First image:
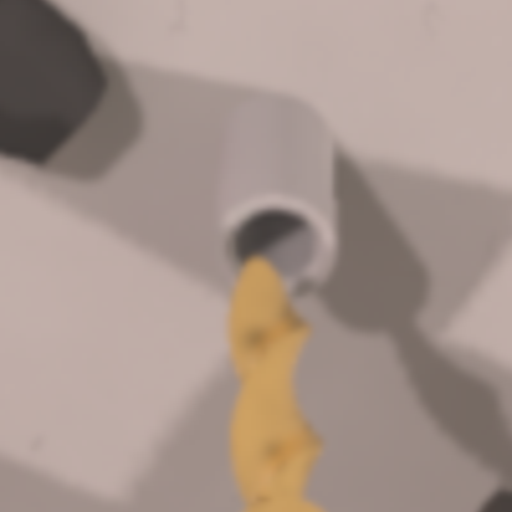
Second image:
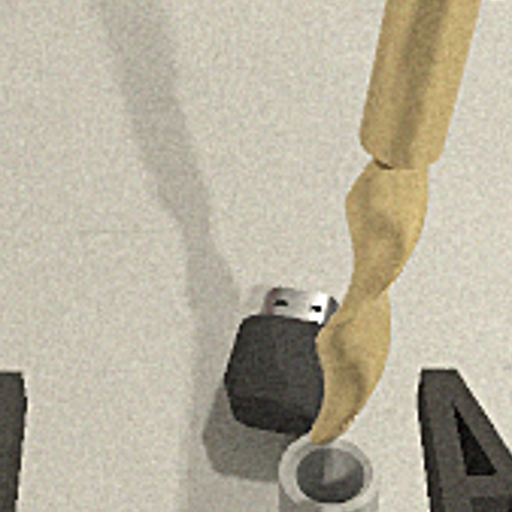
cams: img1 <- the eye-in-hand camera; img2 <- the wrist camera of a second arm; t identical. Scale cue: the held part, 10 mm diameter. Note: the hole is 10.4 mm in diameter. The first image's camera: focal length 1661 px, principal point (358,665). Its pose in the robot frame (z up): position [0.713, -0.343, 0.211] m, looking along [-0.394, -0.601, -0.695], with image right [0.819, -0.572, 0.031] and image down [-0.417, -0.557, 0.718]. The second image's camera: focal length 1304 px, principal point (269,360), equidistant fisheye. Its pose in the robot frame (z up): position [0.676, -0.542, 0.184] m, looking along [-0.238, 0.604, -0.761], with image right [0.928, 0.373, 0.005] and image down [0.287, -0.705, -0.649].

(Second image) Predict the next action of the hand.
Tilt the held part's rear end 6° left, pivoting on its leading end. Move the held part 1.0 mm to the near side. Then guide it straight in.
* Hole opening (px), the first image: (275,250)
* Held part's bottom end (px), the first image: (267,292)
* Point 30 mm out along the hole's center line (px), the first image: (274,393)
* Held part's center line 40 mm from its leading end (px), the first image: (279,473)
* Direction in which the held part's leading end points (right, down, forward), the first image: [-0.07, -0.64, 0.77]
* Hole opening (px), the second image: (330,471)
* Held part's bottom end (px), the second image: (333,423)
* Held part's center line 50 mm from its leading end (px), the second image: (398,151)
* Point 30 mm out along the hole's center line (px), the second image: (340,337)
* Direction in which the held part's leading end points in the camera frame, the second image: [-0.12, 0.66, 0.74]
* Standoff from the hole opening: 10.4 mm
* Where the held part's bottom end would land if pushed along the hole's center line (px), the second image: (330,466)
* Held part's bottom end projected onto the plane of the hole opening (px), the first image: (268,246)
